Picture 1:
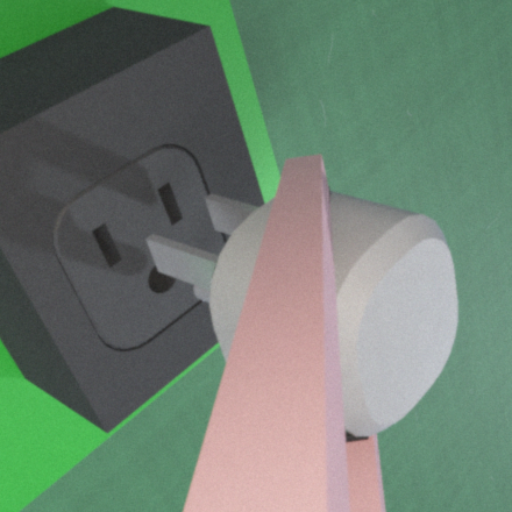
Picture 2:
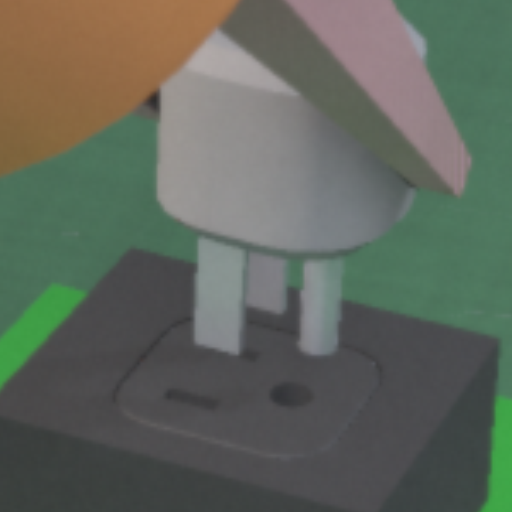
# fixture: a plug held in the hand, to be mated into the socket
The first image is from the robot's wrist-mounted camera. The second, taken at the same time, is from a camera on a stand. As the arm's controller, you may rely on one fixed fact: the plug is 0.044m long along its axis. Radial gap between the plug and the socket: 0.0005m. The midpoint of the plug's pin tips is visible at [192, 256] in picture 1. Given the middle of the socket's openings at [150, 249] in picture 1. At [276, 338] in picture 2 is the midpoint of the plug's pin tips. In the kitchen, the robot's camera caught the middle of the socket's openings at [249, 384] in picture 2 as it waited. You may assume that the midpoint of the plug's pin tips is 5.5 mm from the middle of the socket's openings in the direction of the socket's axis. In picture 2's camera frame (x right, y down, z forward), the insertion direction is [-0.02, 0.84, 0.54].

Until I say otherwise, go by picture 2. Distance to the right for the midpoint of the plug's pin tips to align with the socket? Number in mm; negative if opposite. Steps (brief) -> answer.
Tip at [276, 338], socket at [249, 384]
Gap along the axis ≈ 5.5 mm
Pushed straight in, it lands at [275, 374]
Its miss has a component of 25.6 px to the right
Scale that way ≈ 7.77 px/mm
Offset = 25.6 / 7.77 = 3.3 mm
Answer: -3.3
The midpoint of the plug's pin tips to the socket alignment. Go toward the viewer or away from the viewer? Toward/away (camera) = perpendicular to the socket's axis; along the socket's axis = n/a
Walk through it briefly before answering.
Picture 2: tip at [276, 338], socket at [249, 384]
Picture 1: tip at [192, 256], socket at [150, 249]
Let g be the gap along the axis, d the offset away from picture 2's camera, and s the offset to the right in picture 2
s ≈ 3.3 mm
In picture 2 it looks 5.9 mm out along the axis: 0.84 g + 0.55 d = 5.9
In picture 1 it looks -1.7 mm across the axis (down is positive): -0.97 d + 0.22 s = -1.7
Solving: g = 5.4 mm, d = 2.5 mm
Answer: toward
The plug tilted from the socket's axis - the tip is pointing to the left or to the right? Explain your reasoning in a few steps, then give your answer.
Tip at [276, 338]
30 mm back along its center line: [289, 125]
If it were straight, that would be at [282, 132]
The difference has a component of 7.0 px to the right
At about 8.11 px/mm, that's 7.0 / 8.11 = 0.9 mm
Its rear end leans asin(0.9 / 30) = 2° that way, so its tip points to the left
Answer: left
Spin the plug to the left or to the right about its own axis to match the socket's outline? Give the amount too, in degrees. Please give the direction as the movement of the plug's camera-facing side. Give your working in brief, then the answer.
Across its tip, its midline runs from [218, 322] to [334, 354]
Matched to the socket, that would run from [217, 323] to [335, 353]
So it's rolled about 2° to the left
Answer: 2 degrees right
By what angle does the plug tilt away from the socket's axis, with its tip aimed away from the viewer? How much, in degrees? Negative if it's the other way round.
-4
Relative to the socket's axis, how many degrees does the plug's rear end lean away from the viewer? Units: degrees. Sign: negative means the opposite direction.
4
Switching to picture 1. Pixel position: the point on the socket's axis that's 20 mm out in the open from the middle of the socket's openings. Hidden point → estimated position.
[232, 285]
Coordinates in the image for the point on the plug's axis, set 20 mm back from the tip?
[283, 288]
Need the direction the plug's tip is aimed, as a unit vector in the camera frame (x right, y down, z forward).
[-0.84, -0.25, 0.48]
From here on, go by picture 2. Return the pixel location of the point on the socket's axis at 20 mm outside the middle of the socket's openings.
[252, 250]
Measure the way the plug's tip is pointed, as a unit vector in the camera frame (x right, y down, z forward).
[-0.05, 0.88, 0.48]
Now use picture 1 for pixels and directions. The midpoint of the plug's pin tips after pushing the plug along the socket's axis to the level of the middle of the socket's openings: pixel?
[171, 247]
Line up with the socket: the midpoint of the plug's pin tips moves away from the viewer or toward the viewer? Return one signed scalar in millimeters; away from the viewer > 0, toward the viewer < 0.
-3.8
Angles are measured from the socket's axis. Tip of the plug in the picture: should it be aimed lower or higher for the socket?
higher
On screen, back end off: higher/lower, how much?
Higher, 3°
